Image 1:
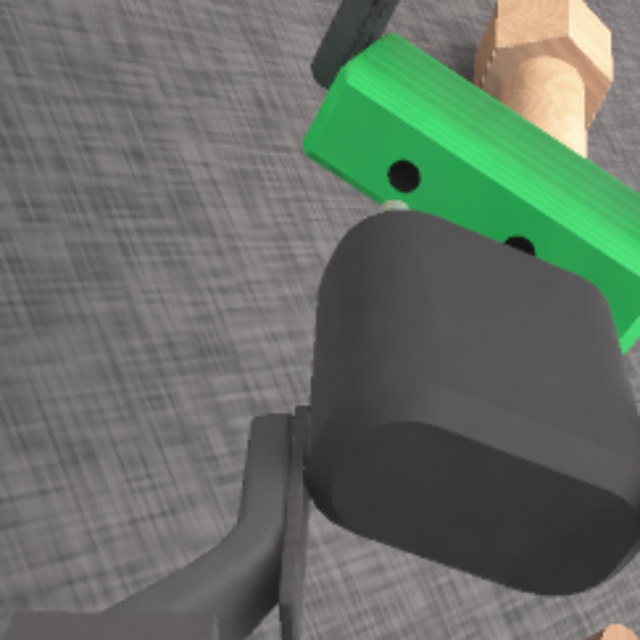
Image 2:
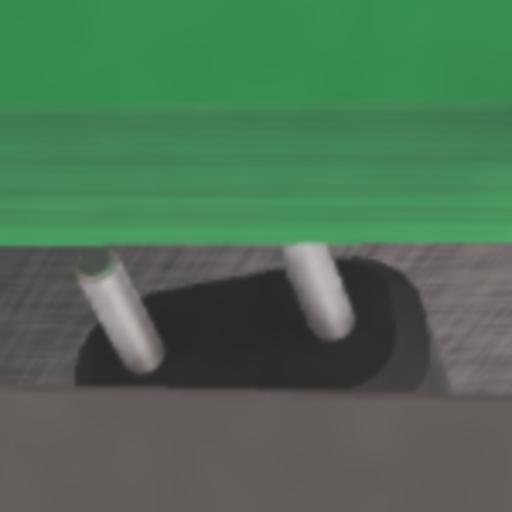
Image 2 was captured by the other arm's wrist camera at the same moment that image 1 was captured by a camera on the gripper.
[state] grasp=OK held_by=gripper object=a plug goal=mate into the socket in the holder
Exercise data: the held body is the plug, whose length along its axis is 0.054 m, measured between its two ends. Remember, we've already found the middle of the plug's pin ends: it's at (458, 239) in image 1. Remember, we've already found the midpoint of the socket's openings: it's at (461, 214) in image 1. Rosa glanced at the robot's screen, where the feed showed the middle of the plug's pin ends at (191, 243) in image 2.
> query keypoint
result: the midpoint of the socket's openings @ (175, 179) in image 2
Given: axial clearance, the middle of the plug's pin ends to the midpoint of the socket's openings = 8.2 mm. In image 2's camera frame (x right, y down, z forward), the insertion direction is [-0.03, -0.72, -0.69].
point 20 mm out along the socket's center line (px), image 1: (418, 270)
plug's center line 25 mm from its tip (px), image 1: (468, 345)
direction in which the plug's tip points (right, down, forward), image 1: [0.04, -0.61, 0.79]
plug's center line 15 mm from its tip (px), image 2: (236, 338)
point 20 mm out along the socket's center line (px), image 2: (167, 313)
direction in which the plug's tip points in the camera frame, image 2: [-0.37, -0.71, -0.60]
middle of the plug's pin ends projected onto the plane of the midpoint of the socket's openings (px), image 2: (196, 185)
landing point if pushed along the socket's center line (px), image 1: (474, 217)
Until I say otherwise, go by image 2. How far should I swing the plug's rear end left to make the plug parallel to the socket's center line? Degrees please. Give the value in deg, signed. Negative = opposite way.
20
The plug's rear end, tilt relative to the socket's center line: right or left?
right
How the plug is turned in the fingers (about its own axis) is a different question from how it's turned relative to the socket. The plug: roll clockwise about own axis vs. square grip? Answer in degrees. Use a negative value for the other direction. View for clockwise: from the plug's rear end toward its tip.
26
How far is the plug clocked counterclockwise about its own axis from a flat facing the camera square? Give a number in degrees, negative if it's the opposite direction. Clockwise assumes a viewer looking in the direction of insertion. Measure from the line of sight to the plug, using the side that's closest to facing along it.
18
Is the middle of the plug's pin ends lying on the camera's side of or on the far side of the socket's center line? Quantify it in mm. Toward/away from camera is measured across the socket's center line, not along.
0.5 mm to the camera's side
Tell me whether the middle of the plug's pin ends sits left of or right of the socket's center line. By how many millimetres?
1.8 mm right
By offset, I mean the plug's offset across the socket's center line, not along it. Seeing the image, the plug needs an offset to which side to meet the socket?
The left
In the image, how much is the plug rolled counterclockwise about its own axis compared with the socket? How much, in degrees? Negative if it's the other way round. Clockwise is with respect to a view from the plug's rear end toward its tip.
2
